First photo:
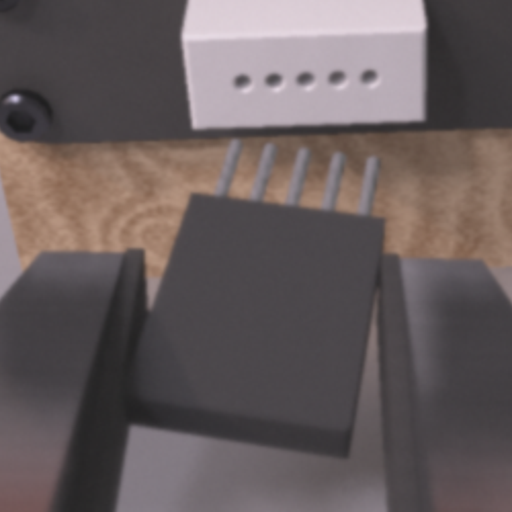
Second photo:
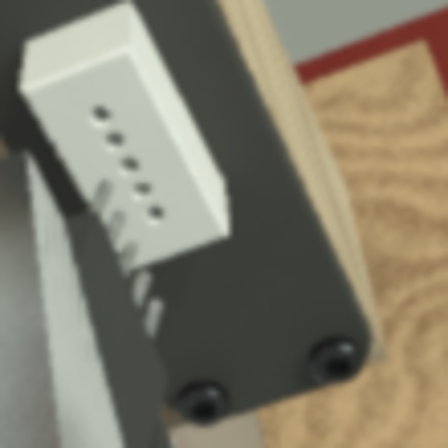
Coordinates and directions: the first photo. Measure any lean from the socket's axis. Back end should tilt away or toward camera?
toward
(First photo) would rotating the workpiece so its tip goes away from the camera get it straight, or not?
yes
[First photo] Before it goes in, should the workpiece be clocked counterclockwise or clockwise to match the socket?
counterclockwise
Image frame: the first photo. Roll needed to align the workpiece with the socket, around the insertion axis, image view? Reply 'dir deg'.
ccw 4
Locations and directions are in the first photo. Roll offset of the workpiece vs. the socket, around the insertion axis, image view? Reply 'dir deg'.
cw 4
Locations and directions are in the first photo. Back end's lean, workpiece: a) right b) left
b
